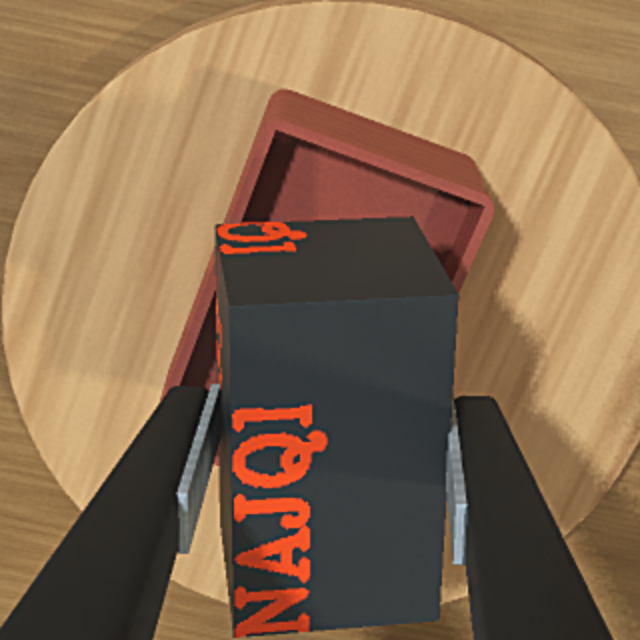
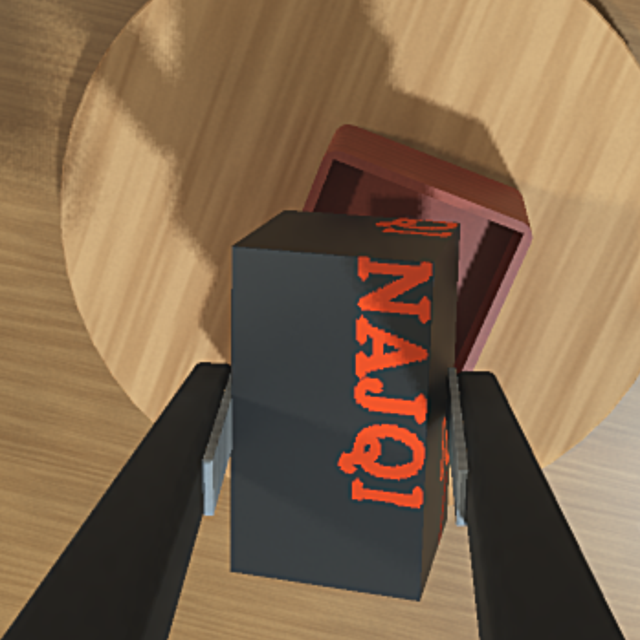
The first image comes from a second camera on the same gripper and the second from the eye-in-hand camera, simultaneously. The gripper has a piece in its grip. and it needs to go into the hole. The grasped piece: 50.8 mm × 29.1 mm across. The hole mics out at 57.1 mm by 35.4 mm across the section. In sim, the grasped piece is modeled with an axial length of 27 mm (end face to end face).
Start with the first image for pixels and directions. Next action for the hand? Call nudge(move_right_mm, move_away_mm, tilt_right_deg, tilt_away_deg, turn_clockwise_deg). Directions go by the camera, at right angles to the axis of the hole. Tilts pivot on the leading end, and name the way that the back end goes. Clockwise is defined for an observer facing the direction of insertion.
nudge(0.6, -1.5, -9, -4, 20)
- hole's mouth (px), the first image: [317, 325]
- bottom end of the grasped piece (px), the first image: [312, 374]
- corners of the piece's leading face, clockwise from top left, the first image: [214, 224], [413, 216], [400, 508], [219, 521]
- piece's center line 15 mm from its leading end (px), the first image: [327, 426]
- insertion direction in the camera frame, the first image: [0.02, -0.29, 0.96]
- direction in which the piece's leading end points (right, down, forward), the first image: [-0.13, -0.36, 0.92]
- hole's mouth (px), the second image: [369, 337]
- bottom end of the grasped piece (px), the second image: [366, 364]
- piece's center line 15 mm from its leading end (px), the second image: [345, 396]
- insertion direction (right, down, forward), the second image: [0.11, -0.25, 0.96]
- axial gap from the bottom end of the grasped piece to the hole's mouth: 15.8 mm
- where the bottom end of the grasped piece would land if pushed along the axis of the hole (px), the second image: [372, 330]
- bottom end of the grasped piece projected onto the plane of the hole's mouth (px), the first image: [313, 333]
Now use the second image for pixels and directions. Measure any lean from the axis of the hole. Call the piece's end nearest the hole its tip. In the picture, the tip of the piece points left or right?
right
